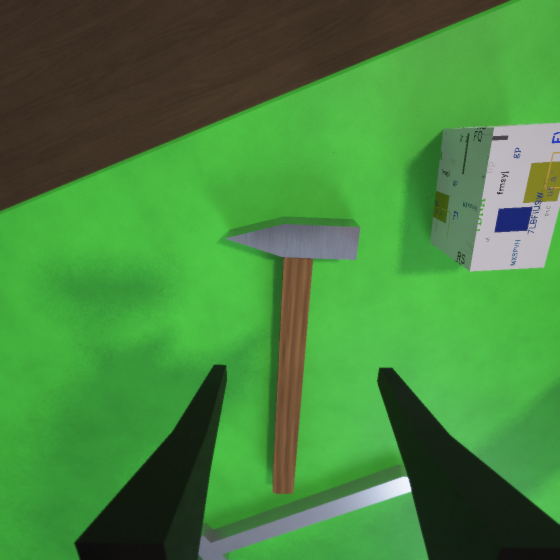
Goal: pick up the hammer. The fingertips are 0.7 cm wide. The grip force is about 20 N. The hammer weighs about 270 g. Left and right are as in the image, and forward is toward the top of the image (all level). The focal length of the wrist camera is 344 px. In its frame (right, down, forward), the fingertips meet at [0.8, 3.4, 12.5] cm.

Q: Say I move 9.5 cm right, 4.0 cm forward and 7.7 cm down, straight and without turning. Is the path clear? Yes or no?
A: No

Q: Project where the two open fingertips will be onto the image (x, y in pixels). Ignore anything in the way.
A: [425, 216] and [529, 218]

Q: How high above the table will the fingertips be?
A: 4.7 cm

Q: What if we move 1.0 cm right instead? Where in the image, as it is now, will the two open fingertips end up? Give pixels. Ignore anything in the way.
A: [253, 371] and [404, 373]

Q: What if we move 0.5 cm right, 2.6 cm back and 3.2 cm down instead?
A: [249, 372] and [364, 374]

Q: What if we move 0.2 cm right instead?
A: [231, 371] and [383, 373]

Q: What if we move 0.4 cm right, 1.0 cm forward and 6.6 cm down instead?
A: [250, 276] and [354, 278]
